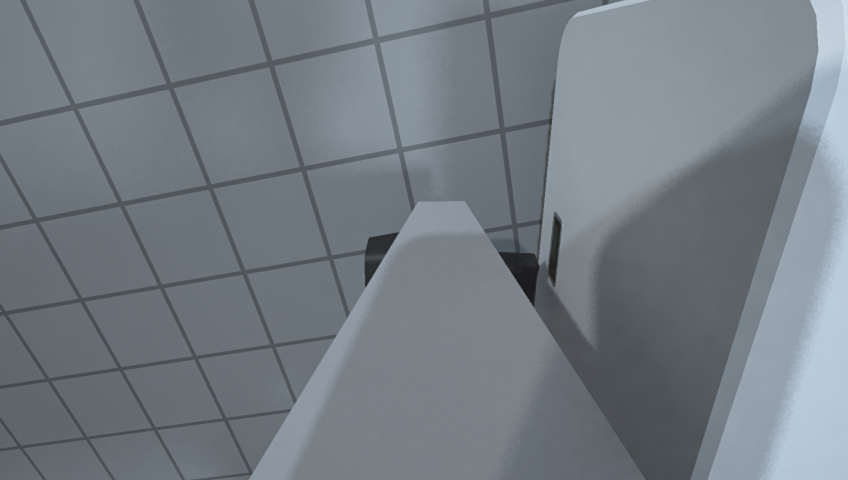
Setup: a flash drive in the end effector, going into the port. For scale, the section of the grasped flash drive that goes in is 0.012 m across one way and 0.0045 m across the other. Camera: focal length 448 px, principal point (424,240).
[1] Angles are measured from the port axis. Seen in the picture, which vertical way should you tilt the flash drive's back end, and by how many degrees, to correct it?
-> Down, 2°
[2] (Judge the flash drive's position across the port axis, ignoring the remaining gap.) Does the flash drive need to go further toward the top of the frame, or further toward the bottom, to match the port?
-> Further toward the top
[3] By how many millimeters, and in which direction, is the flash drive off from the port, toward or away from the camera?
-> 3 mm away from the camera
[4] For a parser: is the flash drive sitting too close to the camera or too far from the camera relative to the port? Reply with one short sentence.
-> It is too far from the camera.
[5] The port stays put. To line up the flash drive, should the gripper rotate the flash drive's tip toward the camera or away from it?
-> Rotate the tip 2° toward the camera.
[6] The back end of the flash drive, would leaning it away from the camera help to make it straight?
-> Yes
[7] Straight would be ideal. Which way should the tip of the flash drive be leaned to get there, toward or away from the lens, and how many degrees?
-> Toward the lens, 2°
